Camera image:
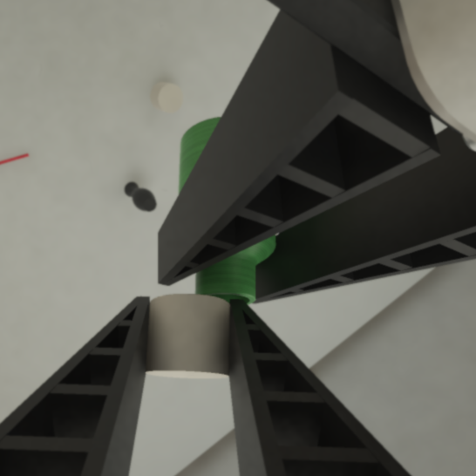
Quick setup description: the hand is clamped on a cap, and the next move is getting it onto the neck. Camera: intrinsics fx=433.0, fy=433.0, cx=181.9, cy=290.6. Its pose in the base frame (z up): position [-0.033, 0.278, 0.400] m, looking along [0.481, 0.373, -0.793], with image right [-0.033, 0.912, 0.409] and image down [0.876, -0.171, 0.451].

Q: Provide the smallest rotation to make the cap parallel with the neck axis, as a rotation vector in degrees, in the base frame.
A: [0, 0, 0]

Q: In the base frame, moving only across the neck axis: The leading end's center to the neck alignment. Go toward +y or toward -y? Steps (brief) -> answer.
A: Move to the right ≈ 10.5 mm, along [-0.04, 0.88, 0.46]
Move away from the viewer ≈ 5.1 mm, along [0.70, 0.36, -0.62]
y: 10.5 × 0.88 + 5.1 × 0.36 = 11.1 mm
Answer: +y

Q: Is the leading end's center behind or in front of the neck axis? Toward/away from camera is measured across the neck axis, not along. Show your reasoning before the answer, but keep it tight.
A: Leading end at [189, 303], neck at [225, 300]
Gap along the axis ≈ 2.5 mm
Pushed straight on, it lands at [190, 295]
Its miss has a component of 4.3 px toward the viewer
Scale that way ≈ 0.84 px/mm
Offset = 4.3 / 0.84 = 5.1 mm
Answer: in front

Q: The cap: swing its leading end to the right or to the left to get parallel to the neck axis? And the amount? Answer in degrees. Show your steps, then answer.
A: Leading end at [189, 303]
20 mm back along its center line: [187, 372]
If it were straight, that would be at [187, 372]
The difference has a component of 0.7 px to the left
At about 3.53 px/mm, that's 0.7 / 3.53 = 0.2 mm
Its tail end leans asin(0.2 / 20) = 1° that way, so its leading end points to the right
Answer: left, 1 deg

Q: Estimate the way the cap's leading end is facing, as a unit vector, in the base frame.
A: [-0.72, 0.30, -0.63]

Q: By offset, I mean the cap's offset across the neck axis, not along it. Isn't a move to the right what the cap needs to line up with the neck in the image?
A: Yes

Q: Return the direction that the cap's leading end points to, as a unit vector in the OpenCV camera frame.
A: [0.04, -0.96, 0.27]

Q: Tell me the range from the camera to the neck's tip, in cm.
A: 13.3 cm
